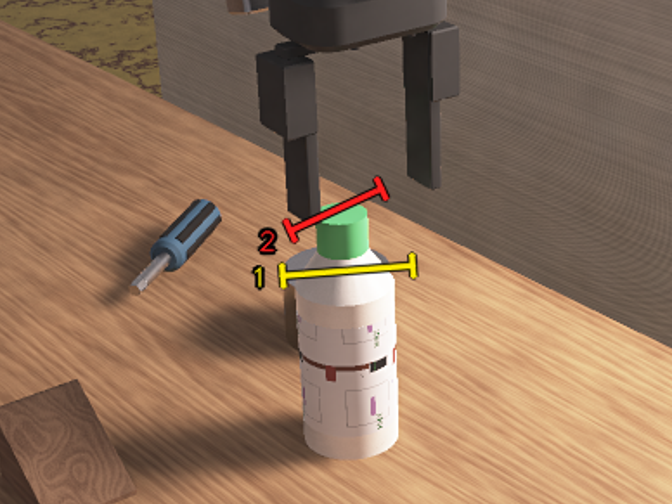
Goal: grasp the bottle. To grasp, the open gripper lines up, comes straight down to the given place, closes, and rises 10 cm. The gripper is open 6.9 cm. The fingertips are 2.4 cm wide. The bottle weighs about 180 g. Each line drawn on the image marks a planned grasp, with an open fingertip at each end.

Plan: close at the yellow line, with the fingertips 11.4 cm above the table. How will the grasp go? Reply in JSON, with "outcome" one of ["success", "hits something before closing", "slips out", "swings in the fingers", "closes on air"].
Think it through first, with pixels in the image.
Open fingertips: (282, 275) and (412, 265)
Way in: clear.
The fingers overlap it by 2.4 cm from their tips.
They meet a corner or a slope.
That's too steep for friction to hold.
Answer: {"outcome": "slips out"}
